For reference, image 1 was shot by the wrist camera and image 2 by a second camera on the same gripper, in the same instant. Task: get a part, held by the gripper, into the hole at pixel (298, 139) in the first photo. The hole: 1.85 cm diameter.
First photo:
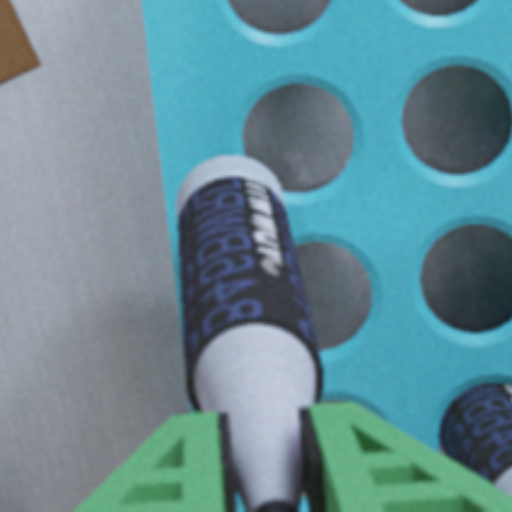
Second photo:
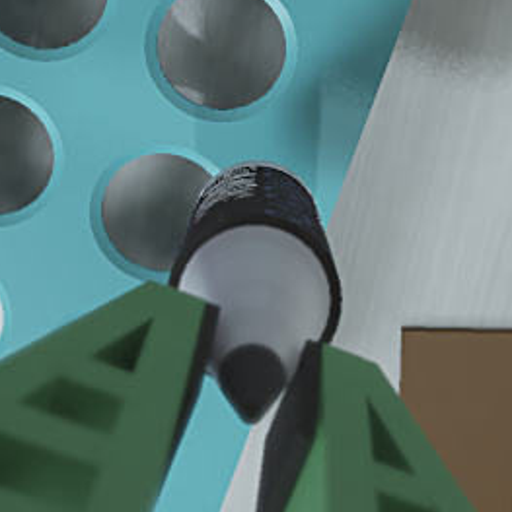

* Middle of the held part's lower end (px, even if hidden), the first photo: (229, 204)
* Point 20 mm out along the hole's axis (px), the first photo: (308, 160)
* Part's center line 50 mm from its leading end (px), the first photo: (252, 365)
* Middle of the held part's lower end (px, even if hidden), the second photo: (256, 220)
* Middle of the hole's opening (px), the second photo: (163, 215)
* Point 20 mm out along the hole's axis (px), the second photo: (141, 266)
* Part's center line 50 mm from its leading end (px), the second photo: (254, 293)
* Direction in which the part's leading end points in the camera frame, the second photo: [-0.06, -0.03, 1.00]
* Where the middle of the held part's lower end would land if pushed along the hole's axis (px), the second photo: (261, 198)
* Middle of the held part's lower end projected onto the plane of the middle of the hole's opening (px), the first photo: (227, 192)
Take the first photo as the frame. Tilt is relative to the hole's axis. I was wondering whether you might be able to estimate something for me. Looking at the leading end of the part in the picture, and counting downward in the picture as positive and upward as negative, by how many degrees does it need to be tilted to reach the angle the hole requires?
+11.8°
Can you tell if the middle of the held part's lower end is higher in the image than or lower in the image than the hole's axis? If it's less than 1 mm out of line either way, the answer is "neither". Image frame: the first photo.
Lower
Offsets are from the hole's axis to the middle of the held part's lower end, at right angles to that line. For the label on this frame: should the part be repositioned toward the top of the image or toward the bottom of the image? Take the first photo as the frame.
Top
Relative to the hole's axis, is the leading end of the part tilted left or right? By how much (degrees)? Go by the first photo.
Left, 1.5°
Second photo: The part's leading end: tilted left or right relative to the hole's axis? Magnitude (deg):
Left, 0.3°
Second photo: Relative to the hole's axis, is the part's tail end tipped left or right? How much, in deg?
Right, 0.3°
